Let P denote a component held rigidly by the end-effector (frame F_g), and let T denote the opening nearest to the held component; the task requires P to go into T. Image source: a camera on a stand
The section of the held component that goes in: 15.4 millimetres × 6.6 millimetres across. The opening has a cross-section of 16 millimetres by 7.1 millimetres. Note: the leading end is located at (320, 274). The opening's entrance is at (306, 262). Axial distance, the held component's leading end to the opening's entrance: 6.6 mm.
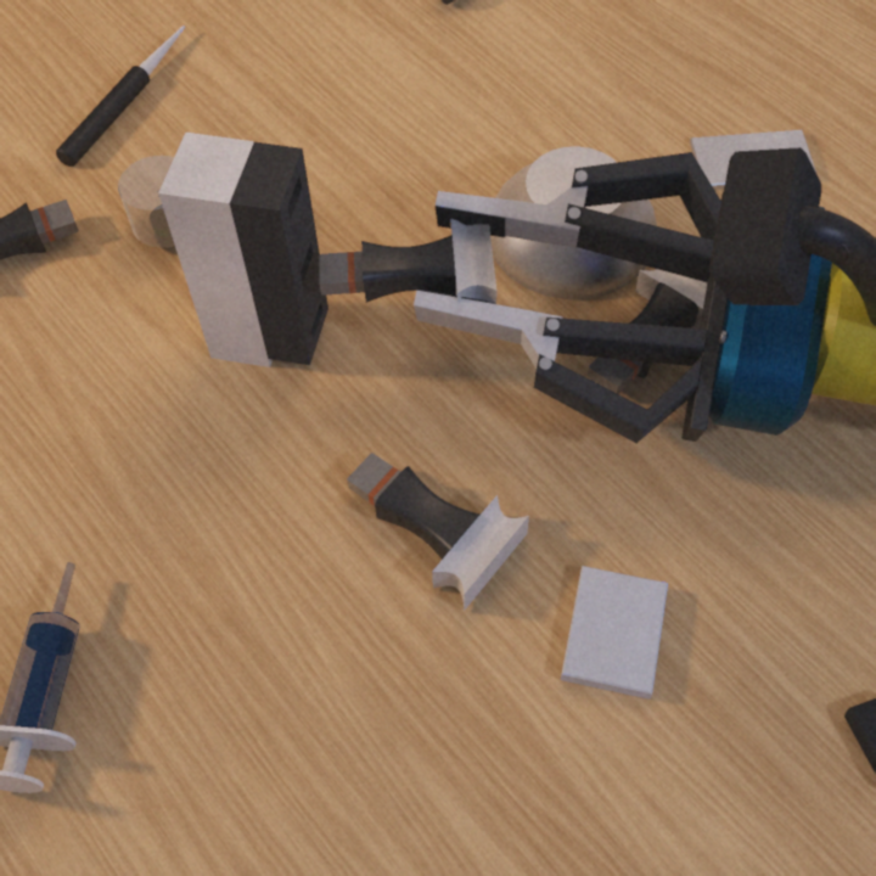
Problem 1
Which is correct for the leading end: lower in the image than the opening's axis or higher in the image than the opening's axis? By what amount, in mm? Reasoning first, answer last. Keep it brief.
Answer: Leading end at (320, 274), opening at (306, 262)
Gap along the axis ≈ 6.6 mm
Pushed straight in, it lands at (303, 272)
Its miss has a component of 9.8 px toward the bottom of the picture
Scale that way ≈ 2.6 px/mm
Offset = 9.8 / 2.6 = 3.8 mm
=> Lower, 3.8 mm

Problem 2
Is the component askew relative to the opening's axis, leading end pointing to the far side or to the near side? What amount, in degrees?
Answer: Near side, 9°

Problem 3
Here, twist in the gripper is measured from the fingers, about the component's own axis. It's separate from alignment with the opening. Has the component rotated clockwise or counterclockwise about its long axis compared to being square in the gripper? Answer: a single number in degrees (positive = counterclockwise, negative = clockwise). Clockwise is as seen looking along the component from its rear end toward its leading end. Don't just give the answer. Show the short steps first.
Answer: Across its leading end, its midline runs from (320, 260) to (320, 289)
Square in the fingers, that would run from (319, 256) to (321, 292)
So it's rolled about 23° clockwise
=> -23

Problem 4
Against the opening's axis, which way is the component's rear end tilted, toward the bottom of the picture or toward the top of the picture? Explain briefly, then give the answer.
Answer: Leading end at (320, 274)
50 mm back along its center line: (449, 266)
If it were straight, that would be at (447, 293)
The difference has a component of 27.6 px toward the top of the picture
At about 2.63 px/mm, that's 27.6 / 2.63 = 10.5 mm
Its rear end leans asin(10.5 / 50) = 12° that way, so its leading end points toward the bottom of the picture
=> Up
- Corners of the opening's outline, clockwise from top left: (311, 241), (313, 253), (302, 284), (300, 272)
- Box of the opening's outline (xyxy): [300, 241, 313, 284]
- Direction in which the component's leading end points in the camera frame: [-1.00, 0.07, -0.01]
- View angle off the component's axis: 85°
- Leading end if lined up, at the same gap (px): (323, 265)
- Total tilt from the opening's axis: 15°
